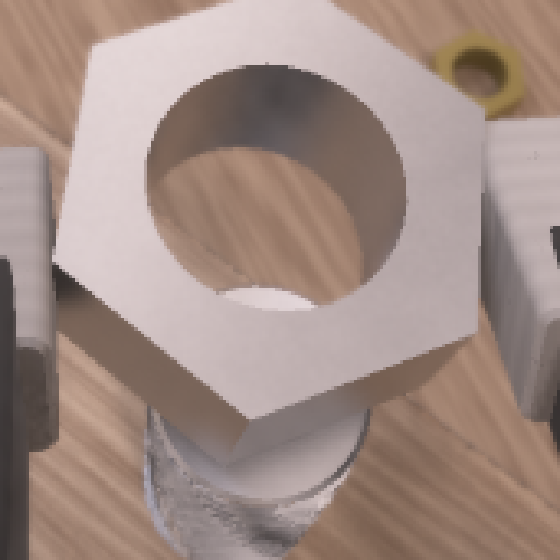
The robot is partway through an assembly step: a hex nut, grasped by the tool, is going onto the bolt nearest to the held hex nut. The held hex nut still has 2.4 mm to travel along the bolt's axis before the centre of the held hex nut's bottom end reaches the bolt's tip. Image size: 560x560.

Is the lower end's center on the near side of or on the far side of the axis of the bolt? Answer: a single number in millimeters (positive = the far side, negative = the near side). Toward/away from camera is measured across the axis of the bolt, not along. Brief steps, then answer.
Lower end at [246, 254], bolt at [261, 389]
Gap along the axis ≈ 2.4 mm
Pushed straight on, it lands at [245, 262]
Its miss has a component of 117.4 px to the far side
Scale that way ≈ 11.07 px/mm
Offset = 117.4 / 11.07 = 10.6 mm
Answer: 10.6

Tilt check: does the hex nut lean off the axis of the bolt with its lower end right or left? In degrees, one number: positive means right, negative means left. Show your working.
Lower end at [246, 254]
10 mm back along its center line: [263, 214]
If it were straight, that would be at [255, 214]
The difference has a component of 7.7 px right
At about 12.3 px/mm, that's 7.7 / 12.3 = 0.6 mm
Its upper end leans asin(0.6 / 10) = 3° that way, so its lower end points left
Answer: -3

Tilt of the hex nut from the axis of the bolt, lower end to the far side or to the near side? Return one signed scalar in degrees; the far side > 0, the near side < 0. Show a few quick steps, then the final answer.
If it were straight, the hex nut would be seen about 19° from end-on
It's seen about 21° from end-on
Its upper end leans 21 - 19 = 2° to the far side, so its lower end points to the near side
Answer: -2

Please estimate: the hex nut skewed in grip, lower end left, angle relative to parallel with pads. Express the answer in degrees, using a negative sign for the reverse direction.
4
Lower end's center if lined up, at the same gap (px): [263, 382]
